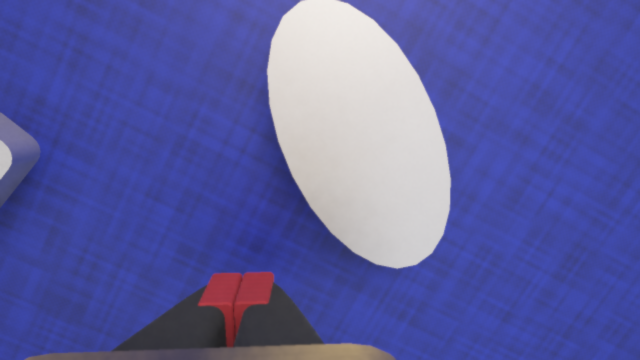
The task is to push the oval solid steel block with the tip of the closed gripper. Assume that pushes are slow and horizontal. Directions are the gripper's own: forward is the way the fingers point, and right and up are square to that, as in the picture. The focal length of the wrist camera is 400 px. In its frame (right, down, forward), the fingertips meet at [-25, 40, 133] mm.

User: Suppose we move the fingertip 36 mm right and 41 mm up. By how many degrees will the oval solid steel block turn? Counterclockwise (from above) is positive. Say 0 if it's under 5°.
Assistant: 21

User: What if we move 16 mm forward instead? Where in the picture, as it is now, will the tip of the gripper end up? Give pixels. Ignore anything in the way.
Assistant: [250, 276]

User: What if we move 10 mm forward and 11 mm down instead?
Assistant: [249, 312]

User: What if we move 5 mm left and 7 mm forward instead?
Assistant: [231, 288]

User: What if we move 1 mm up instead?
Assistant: [244, 295]

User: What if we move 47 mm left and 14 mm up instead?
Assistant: [95, 263]
